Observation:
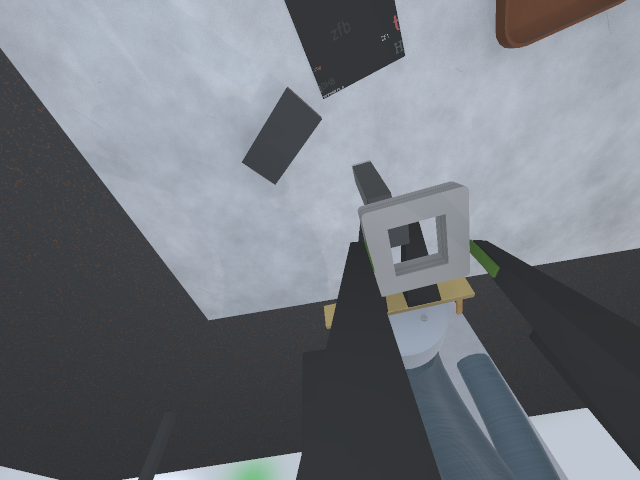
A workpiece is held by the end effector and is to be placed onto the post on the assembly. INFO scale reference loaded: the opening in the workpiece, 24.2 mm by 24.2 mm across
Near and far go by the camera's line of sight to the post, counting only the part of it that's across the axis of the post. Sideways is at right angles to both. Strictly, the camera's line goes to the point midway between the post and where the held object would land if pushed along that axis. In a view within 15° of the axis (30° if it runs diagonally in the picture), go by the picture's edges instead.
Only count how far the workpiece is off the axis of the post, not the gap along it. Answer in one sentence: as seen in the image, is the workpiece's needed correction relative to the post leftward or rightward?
Its needed correction is leftward.

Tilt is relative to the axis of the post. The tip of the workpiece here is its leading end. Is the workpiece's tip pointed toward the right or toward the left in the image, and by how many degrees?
Toward the left, 5°

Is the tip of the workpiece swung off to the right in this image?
No.

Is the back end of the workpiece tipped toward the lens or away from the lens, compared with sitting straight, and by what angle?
Toward the lens, 10°

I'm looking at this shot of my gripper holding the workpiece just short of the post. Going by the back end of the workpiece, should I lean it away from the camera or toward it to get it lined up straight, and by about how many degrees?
Away from the camera, 10°

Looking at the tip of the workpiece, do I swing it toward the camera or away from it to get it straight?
Toward

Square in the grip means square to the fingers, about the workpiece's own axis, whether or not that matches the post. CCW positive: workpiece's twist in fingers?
+15°

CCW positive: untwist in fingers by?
-15°

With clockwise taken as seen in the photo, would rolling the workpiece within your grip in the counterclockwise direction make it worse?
Yes
